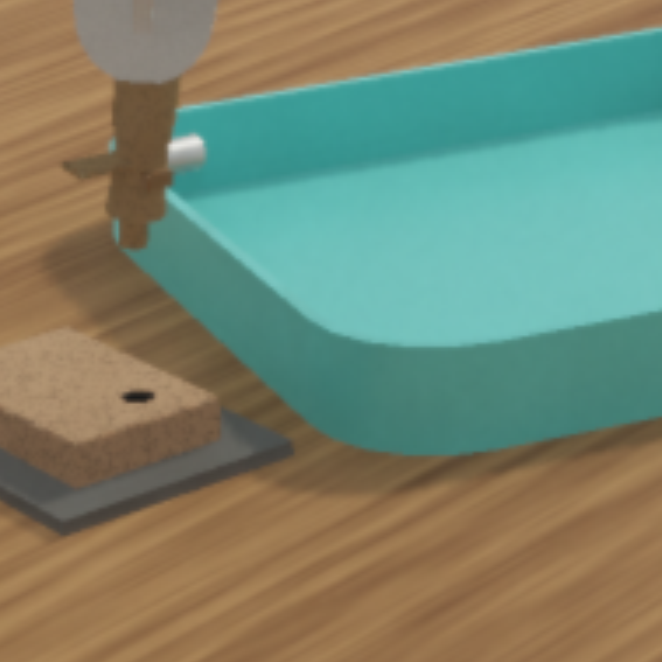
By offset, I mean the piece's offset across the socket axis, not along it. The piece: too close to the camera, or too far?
Too far
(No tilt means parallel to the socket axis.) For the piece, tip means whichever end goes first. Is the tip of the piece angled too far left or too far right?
Too far left
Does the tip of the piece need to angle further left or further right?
Further right
